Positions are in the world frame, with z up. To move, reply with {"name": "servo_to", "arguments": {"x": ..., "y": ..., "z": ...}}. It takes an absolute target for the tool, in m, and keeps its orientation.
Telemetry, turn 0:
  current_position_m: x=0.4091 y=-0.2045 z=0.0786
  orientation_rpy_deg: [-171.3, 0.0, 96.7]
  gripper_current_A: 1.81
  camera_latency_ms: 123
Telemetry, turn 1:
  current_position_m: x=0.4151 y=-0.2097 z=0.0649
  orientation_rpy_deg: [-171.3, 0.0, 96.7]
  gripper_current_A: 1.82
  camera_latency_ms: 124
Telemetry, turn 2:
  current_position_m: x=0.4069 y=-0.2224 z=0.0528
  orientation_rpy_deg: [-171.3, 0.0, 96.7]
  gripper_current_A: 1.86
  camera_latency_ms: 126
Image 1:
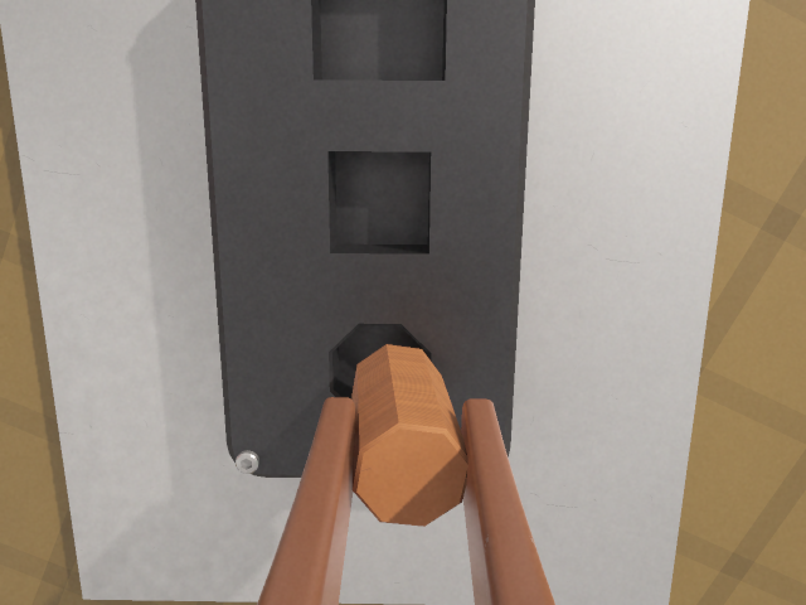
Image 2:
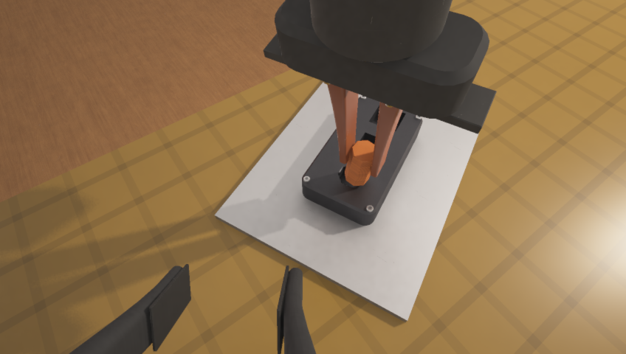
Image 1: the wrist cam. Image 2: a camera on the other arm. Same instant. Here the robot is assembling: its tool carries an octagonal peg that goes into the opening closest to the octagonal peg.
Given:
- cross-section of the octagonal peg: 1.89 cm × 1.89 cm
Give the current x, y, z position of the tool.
x=0.4069 y=-0.2224 z=0.0528

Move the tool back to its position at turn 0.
{"name": "servo_to", "arguments": {"x": 0.4091, "y": -0.2045, "z": 0.0786}}
